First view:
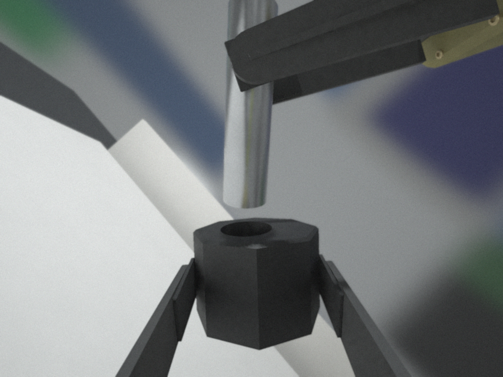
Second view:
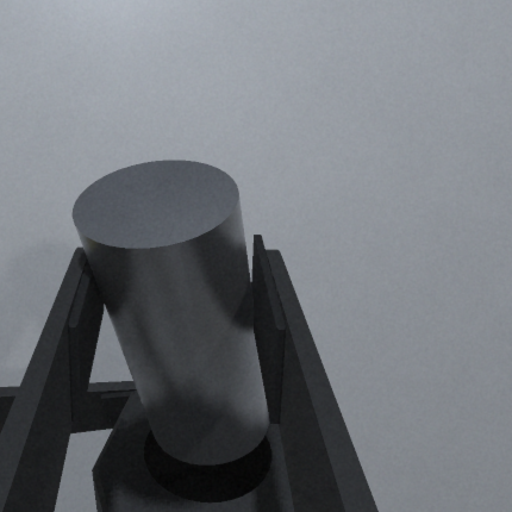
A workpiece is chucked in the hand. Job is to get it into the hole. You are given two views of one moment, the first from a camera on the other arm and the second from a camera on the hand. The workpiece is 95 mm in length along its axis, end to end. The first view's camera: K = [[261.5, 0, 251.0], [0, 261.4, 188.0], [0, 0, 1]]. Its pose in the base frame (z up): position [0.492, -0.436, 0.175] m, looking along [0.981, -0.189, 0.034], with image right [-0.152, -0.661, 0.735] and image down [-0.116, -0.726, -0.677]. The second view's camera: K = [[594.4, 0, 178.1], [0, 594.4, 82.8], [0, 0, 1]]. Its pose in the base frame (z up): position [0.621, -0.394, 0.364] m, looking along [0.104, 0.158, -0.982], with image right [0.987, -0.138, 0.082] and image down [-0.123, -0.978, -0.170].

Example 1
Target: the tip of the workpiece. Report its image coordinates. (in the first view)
[244, 199]
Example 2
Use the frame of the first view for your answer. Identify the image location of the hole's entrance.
[246, 227]
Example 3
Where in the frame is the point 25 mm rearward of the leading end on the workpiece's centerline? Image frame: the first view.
[246, 154]
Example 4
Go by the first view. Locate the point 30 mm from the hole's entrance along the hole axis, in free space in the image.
[244, 175]
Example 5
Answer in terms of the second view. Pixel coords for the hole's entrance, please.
[207, 450]
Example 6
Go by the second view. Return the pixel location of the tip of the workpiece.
[210, 420]
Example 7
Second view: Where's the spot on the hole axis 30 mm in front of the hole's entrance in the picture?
[211, 394]
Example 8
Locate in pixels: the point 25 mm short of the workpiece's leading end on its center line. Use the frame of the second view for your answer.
[199, 376]
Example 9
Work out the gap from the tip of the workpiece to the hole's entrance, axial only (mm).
16
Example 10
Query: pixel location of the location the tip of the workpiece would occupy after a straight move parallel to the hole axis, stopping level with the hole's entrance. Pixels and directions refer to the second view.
[208, 449]
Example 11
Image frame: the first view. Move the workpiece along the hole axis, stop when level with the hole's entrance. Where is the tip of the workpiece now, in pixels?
[245, 227]
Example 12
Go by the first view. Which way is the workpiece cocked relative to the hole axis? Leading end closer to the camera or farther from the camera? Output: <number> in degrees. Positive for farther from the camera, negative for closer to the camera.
+9.4
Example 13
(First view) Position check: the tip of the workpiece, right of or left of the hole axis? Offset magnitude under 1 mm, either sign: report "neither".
neither
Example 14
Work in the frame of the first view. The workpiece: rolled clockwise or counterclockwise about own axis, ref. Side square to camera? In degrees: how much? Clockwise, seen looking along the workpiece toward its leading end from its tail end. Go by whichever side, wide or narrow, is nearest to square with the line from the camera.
1.5 deg clockwise
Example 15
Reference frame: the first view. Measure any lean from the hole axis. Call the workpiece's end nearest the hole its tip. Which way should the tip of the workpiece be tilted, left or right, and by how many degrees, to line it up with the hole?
Right, 4.2 degrees
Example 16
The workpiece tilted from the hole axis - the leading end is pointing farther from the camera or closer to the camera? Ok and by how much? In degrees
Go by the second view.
5.5 deg farther
